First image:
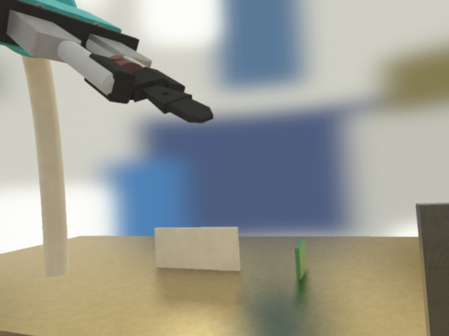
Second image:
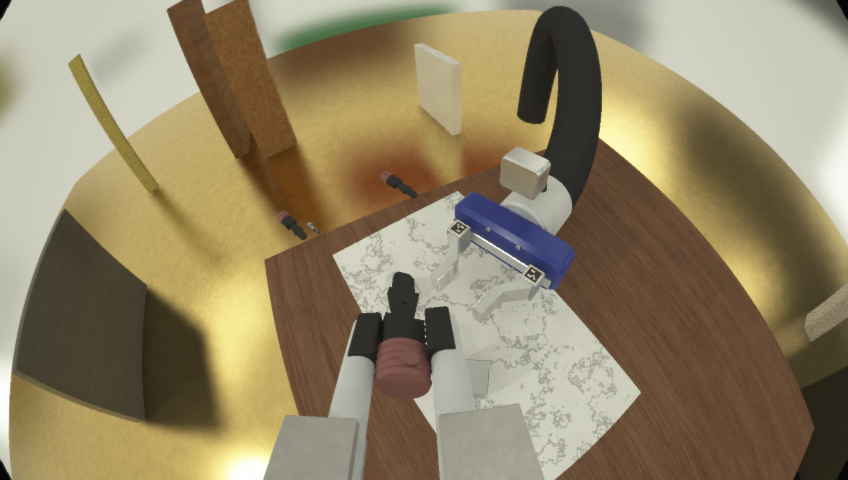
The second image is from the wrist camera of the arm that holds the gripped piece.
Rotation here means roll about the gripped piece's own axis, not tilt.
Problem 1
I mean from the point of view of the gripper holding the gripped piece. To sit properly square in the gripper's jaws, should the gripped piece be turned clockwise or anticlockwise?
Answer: Anticlockwise

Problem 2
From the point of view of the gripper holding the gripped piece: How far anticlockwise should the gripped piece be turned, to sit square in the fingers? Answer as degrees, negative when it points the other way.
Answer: +23

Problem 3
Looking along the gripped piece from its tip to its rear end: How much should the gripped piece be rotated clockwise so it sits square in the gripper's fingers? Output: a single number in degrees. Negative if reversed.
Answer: +23
